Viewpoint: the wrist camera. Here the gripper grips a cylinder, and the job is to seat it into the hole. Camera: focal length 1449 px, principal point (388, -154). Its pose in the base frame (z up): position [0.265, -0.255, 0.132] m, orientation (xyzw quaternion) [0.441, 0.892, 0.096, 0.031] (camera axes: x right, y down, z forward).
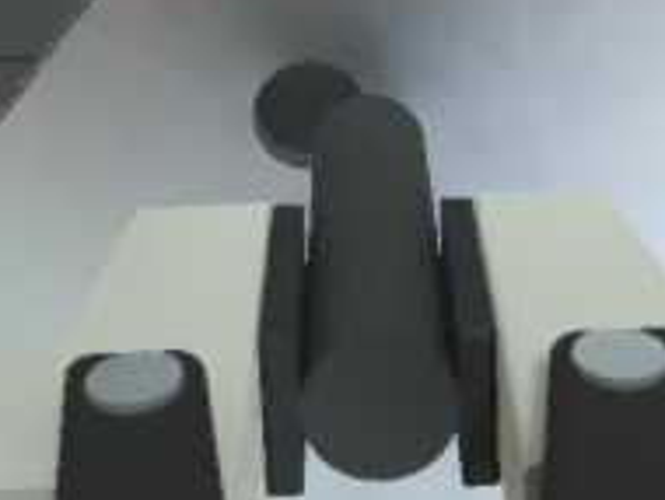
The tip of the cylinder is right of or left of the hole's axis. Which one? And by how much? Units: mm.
Right, 4.8 mm
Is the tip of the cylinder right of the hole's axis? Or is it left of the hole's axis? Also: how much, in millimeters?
Right, 4.8 mm
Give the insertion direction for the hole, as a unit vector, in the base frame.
[0.00, 0.00, -1.00]
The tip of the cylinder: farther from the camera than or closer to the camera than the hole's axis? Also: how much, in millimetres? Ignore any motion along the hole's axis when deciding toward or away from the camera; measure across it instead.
Farther, 0.1 mm
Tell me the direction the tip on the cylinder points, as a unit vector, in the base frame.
[0.00, 0.00, -1.00]
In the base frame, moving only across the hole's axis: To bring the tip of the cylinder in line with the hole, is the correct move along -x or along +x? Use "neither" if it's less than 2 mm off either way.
+x
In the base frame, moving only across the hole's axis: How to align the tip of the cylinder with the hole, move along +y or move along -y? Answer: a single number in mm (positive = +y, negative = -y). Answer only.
-3.9
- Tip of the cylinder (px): (369, 147)
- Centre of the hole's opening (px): (309, 116)
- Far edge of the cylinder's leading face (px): (368, 199)
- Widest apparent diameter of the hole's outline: 115 px
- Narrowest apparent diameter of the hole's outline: 108 px
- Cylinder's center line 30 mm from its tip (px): (377, 354)
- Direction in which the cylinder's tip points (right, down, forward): [-0.03, -0.20, 0.98]
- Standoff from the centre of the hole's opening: 6.2 mm
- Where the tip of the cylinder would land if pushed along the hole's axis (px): (368, 117)
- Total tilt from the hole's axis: 0 deg
